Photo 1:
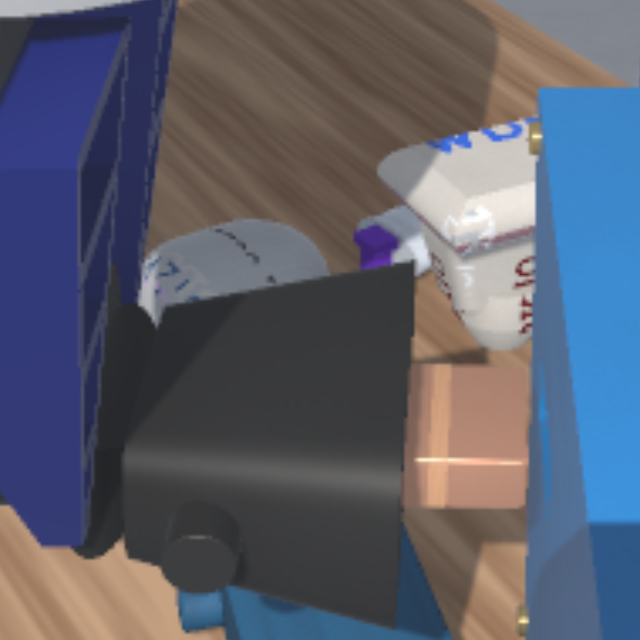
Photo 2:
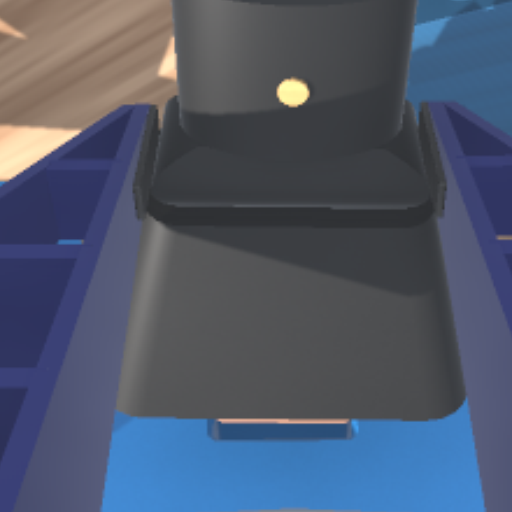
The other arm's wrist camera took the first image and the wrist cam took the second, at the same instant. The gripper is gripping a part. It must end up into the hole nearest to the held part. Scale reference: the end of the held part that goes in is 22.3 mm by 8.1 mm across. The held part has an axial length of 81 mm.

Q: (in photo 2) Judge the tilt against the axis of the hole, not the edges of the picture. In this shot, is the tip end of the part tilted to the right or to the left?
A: It's tilted to the left.
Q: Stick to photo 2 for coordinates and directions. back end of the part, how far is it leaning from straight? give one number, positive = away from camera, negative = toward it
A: -2°
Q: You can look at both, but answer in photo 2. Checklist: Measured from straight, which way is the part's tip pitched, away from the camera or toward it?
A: The tip is pitched 2° away from the camera.
